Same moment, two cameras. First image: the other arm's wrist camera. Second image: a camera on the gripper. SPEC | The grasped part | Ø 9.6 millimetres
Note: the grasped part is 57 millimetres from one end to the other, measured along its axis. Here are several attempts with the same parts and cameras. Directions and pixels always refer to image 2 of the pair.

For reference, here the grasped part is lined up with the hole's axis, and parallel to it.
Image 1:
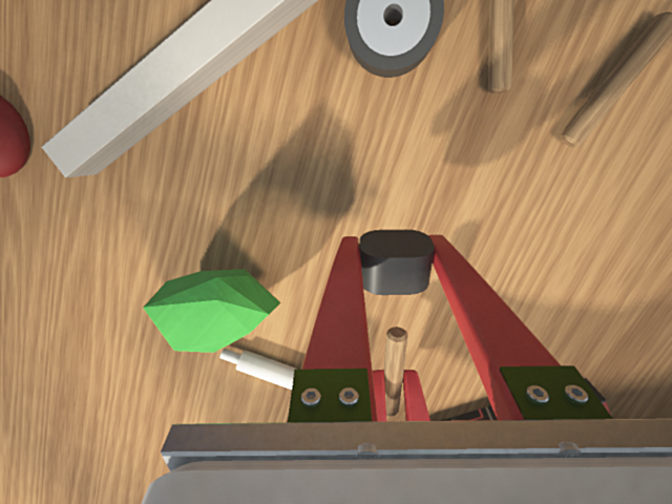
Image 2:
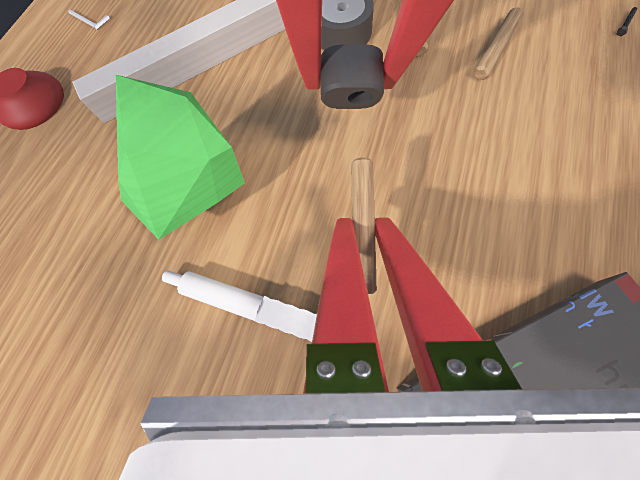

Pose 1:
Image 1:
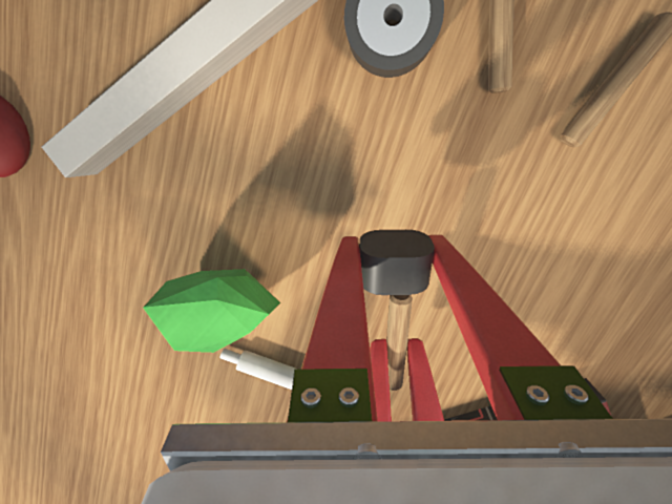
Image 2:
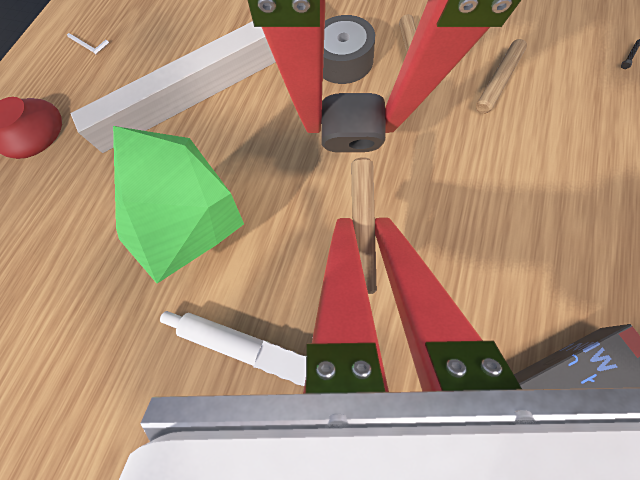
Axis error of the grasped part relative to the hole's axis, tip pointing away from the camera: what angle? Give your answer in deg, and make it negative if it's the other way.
0.2

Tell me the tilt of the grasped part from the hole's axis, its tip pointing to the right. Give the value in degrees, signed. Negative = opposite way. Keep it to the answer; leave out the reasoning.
-0.3

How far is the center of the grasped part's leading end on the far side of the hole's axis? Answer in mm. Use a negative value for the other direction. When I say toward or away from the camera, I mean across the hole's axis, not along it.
0.1

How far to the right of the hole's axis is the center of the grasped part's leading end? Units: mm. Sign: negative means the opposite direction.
0.0

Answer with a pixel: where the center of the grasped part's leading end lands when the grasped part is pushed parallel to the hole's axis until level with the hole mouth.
[361, 144]

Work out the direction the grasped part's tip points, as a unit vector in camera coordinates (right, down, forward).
[-0.01, -1.00, 0.09]

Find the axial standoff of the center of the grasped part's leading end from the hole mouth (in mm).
7.0

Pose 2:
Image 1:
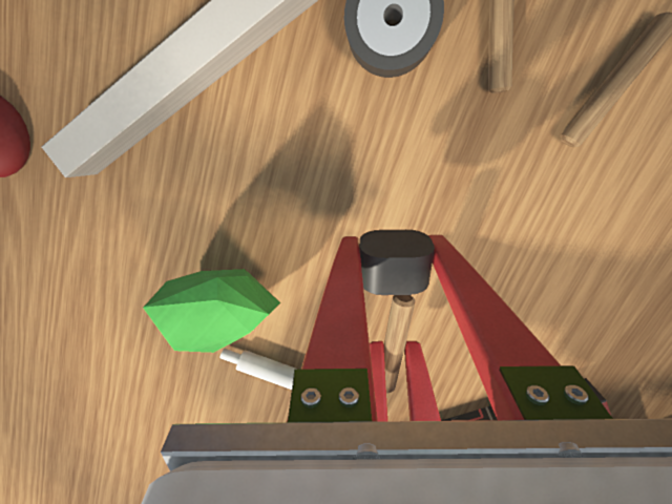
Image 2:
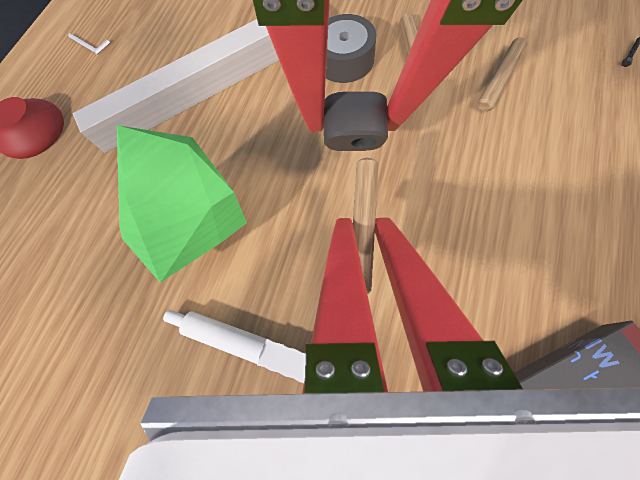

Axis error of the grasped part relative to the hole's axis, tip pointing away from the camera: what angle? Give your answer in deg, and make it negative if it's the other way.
1.6

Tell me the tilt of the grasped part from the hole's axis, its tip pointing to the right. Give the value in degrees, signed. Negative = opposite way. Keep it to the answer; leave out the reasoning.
4.7

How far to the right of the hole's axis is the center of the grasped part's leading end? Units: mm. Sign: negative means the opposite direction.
1.5

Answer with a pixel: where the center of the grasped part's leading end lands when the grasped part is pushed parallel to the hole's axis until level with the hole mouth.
[367, 142]

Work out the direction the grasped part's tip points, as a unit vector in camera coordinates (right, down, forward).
[0.07, -0.99, 0.10]

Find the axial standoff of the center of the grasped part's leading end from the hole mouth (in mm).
8.0

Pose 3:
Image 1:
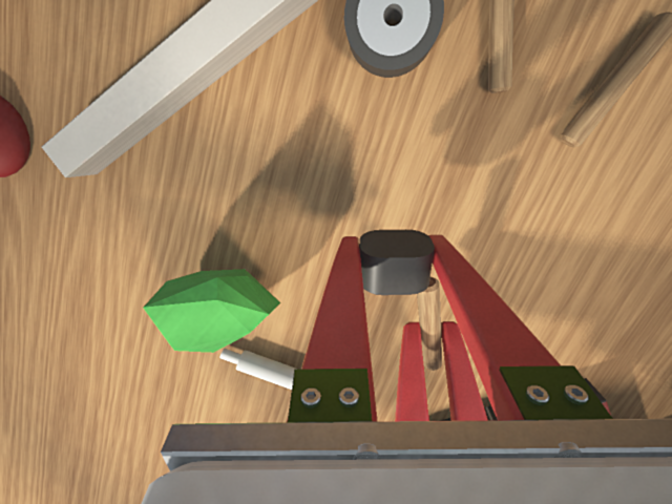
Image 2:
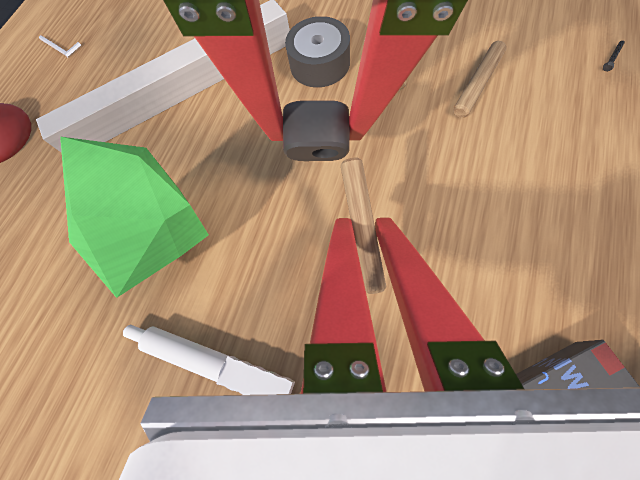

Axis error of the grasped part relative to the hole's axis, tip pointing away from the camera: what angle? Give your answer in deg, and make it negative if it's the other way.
-5.6

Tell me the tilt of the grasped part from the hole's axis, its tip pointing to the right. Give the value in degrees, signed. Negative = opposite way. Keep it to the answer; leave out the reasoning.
-9.8

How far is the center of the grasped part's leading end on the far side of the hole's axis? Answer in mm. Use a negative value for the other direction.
3.2

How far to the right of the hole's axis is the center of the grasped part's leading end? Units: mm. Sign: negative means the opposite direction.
10.7

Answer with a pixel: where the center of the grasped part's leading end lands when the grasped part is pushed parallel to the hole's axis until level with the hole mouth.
[350, 155]

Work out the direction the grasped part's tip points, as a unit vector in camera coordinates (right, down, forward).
[-0.19, -0.98, 0.00]

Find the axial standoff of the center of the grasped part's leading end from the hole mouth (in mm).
2.0
